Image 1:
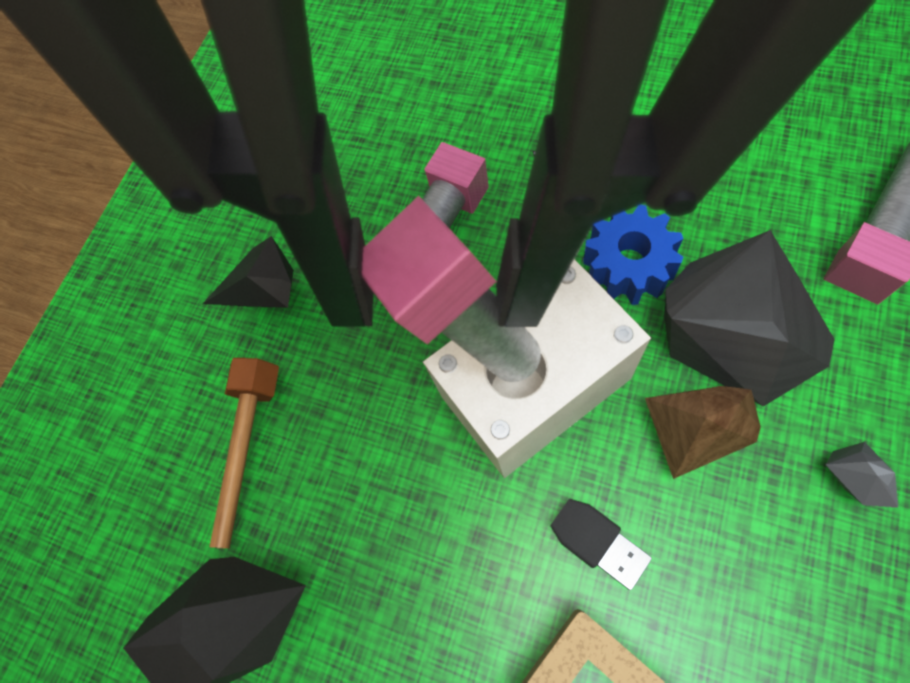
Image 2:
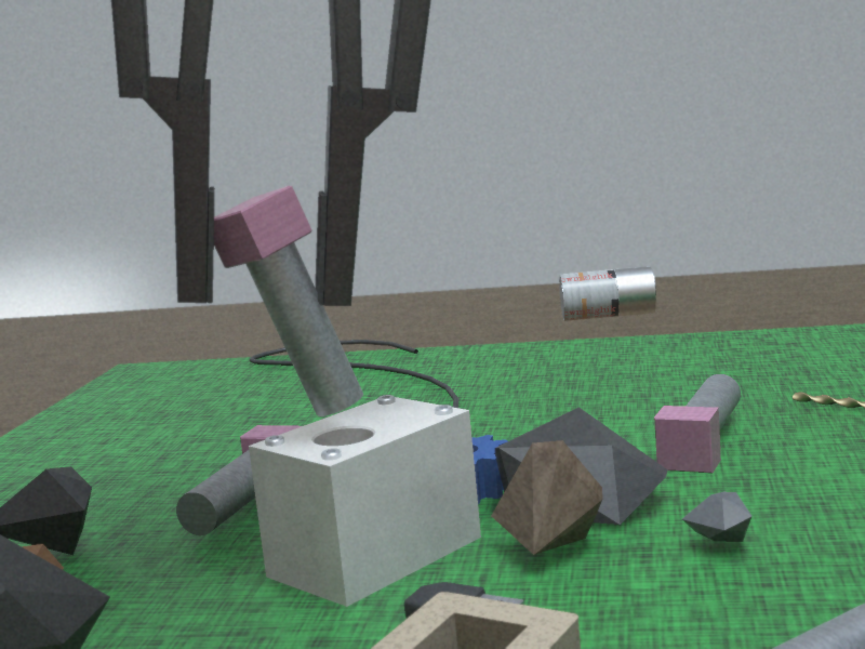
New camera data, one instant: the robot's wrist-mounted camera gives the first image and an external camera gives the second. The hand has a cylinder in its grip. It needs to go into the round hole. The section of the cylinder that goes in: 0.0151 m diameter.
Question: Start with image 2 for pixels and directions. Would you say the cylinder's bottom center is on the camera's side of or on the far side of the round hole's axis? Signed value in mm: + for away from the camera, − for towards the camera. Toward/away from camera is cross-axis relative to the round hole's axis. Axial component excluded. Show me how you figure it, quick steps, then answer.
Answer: Image 2: bottom at (339, 403), round hole at (343, 435)
Image 1: bottom at (514, 356), round hole at (515, 368)
Let g be the gap along the axis, d the offset away from image 2's camera, and s the offset to the right in image 2
s ≈ 0.0 mm
In image 2 it looks 9.3 mm out along the axis: 0.96 g + 0.29 d = 9.3
In image 1 it looks 3.4 mm out along the axis: 0.3 g + 0.95 d - 0.11 s = 3.4
Solving: g = 9.5 mm, d = 0.6 mm
=> 0.6
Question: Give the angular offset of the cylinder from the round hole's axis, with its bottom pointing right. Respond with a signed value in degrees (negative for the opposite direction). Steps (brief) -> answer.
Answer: Bottom at (339, 403)
50 mm back along its center line: (268, 249)
If it were straight, that would be at (320, 235)
The difference has a component of 53.3 px left
At about 3.54 px/mm, that's 53.3 / 3.54 = 15.1 mm
Its back end leans asin(15.1 / 50) = 18° that way, so its bottom points right
=> 18
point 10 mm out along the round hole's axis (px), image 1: (514, 357)
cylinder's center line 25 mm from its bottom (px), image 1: (481, 325)
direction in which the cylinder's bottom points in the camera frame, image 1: [0.42, 0.35, 0.84]
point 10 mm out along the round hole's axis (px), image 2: (339, 403)
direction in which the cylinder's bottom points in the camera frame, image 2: [0.39, 0.89, 0.23]
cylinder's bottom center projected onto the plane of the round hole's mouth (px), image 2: (343, 435)
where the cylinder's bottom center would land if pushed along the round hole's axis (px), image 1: (516, 366)
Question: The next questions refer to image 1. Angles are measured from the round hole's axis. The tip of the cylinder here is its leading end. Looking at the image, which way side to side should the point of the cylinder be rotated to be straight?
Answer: Left
